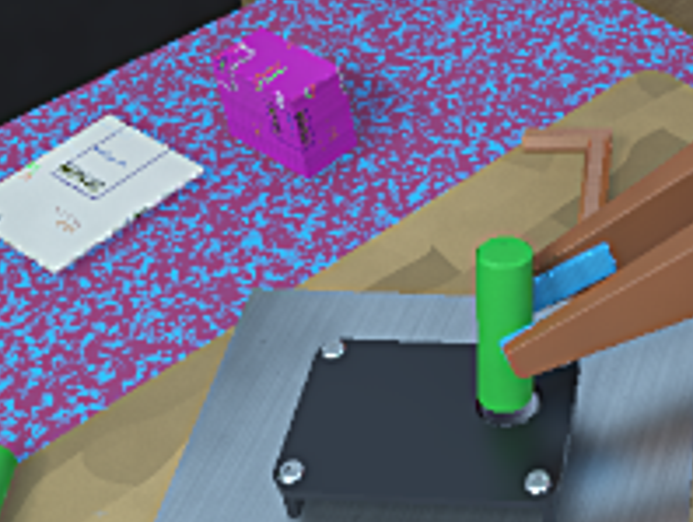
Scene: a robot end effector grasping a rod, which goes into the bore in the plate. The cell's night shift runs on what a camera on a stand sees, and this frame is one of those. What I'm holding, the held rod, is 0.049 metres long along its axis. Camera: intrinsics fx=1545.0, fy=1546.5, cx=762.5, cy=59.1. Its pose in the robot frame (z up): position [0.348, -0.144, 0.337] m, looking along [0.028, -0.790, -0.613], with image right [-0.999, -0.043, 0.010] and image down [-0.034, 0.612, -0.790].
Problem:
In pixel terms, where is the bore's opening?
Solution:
(509, 400)
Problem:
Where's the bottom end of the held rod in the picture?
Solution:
(505, 397)
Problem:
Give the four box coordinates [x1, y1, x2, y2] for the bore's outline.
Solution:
[480, 378, 537, 422]
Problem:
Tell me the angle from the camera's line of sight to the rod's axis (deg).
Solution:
52°
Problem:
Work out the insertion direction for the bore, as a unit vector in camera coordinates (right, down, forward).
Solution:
[-0.01, 0.79, 0.61]
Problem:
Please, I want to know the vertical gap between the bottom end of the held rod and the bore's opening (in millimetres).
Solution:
2.9 mm
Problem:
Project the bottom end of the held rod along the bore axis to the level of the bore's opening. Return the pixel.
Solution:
(506, 403)
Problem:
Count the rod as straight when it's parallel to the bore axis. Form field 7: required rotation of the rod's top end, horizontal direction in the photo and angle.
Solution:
Left, 6°
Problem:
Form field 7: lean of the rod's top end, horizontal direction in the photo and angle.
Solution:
Right, 6°
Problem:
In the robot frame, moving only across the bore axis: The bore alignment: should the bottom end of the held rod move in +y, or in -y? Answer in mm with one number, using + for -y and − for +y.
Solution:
1.4
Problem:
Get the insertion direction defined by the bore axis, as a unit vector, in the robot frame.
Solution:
[0.00, 0.00, -1.00]
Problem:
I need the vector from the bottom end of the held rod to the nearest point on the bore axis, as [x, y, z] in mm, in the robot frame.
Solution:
[-0.5, -1.4, 0.0]
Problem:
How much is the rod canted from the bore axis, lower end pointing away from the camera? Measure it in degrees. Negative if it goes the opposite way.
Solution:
-11
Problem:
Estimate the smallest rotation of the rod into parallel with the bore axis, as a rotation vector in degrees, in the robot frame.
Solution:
[-12, 3, 0]
